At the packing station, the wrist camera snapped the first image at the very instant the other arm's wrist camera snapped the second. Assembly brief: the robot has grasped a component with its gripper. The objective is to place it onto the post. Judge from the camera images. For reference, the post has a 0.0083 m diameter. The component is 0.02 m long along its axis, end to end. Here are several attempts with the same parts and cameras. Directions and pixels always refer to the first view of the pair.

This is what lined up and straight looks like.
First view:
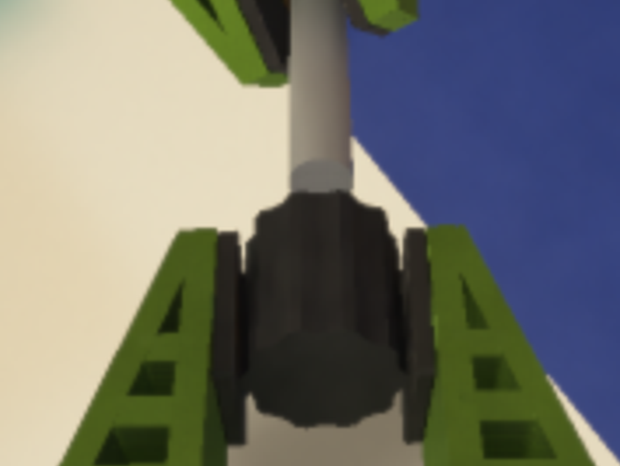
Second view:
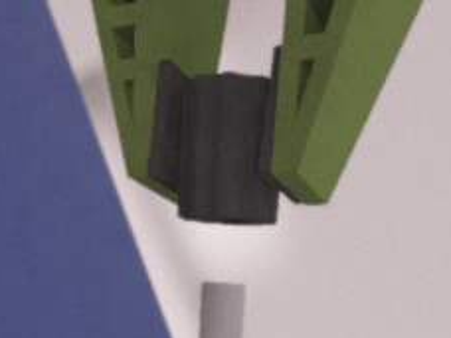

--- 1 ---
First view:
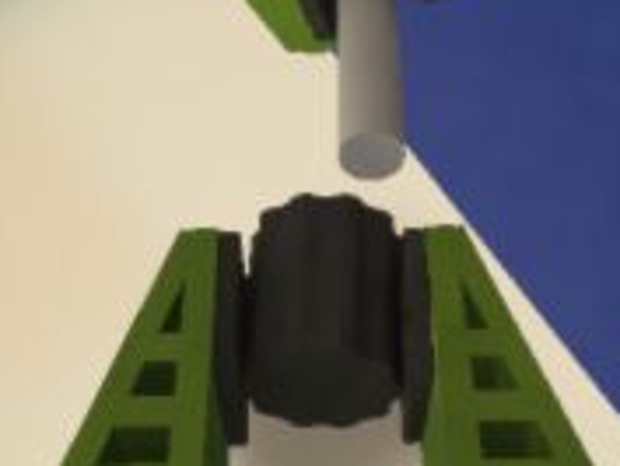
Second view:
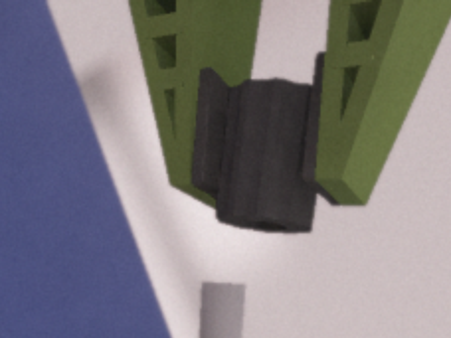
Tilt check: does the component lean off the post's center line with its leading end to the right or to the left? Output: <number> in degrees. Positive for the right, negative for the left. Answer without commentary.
2
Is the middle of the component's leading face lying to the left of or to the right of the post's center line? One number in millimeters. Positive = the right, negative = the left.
-5.5
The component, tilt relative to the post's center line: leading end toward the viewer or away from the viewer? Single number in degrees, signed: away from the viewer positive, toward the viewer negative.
-4
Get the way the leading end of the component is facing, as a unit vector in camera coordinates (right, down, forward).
[0.03, -0.85, 0.52]
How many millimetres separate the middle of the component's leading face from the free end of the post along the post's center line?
10.3 mm

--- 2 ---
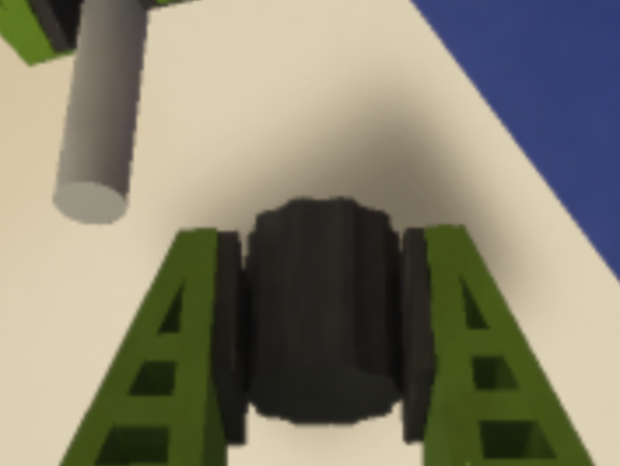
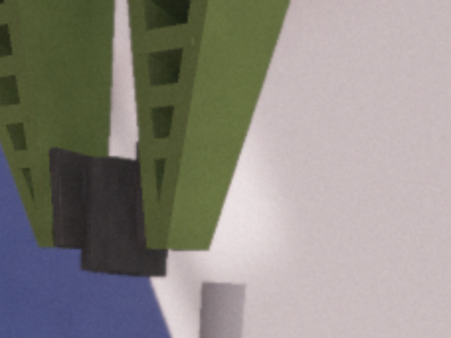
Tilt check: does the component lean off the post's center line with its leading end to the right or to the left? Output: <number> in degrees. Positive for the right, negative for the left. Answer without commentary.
-1
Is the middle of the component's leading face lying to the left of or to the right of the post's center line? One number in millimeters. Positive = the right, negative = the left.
27.1
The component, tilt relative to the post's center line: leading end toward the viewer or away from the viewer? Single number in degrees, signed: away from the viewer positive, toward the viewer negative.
-3
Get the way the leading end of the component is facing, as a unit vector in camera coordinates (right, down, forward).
[0.00, -0.91, 0.42]
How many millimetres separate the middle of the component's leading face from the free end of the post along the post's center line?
0.6 mm
